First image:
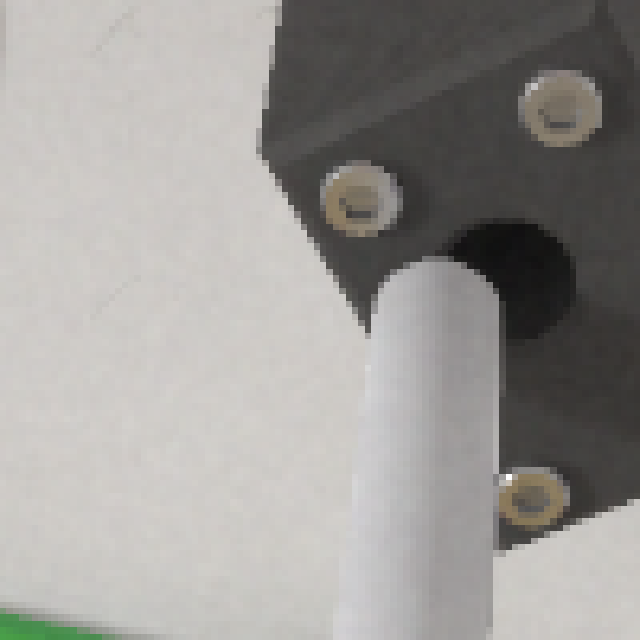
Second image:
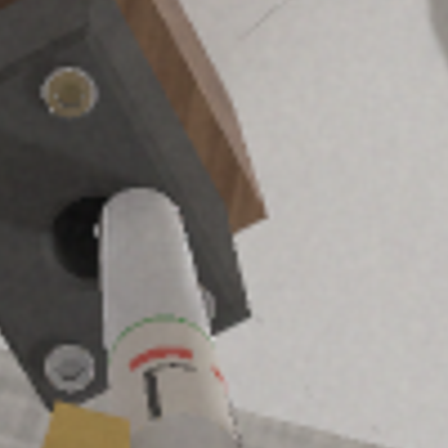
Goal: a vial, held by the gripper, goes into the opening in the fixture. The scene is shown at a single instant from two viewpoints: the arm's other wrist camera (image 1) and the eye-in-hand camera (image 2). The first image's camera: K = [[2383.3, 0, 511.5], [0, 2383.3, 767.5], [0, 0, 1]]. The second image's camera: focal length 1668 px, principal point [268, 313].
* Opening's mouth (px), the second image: [94, 241]
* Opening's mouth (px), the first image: [508, 289]
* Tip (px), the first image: [438, 311]
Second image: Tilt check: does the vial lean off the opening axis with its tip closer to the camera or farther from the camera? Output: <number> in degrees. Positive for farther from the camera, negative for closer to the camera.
1
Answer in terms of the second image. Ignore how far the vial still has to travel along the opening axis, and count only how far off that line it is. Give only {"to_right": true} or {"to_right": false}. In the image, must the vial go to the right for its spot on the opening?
{"to_right": false}
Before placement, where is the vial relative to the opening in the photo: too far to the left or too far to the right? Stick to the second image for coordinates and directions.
It's too far to the right.
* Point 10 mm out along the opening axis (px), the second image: [94, 269]
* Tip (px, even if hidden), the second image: [139, 227]
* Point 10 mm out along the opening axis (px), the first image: [509, 361]
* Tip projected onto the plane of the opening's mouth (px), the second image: [139, 226]
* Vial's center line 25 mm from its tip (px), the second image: [151, 294]
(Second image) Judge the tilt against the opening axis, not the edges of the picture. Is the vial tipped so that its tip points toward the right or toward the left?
Its tip points toward the left.
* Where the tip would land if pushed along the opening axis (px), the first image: [438, 309]
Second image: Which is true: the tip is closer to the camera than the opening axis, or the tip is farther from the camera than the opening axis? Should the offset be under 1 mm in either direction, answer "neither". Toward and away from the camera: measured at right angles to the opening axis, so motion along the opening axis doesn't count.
Closer
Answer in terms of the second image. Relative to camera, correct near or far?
Far
